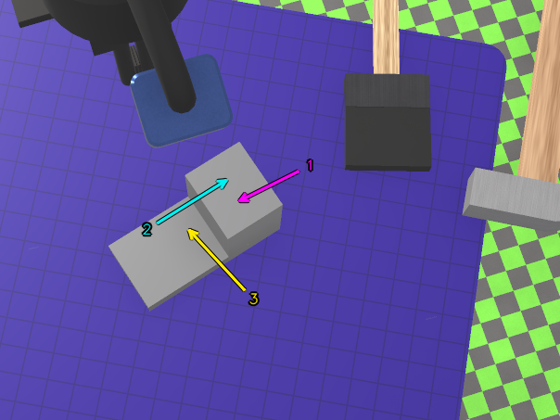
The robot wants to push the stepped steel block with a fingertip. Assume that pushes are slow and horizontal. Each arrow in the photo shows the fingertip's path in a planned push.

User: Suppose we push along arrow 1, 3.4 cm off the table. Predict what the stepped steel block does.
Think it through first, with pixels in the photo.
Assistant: The push goes from (298, 171) to (240, 200).
In the photo, it goes mostly left.
The center of mass is at (218, 215). Projected to the push's height, it's at (217, 211).
The push's line passes through the center of mass.
Pushing left, through the center of mass, slides it with almost no turn.
Answer: It slides along with almost no turn.
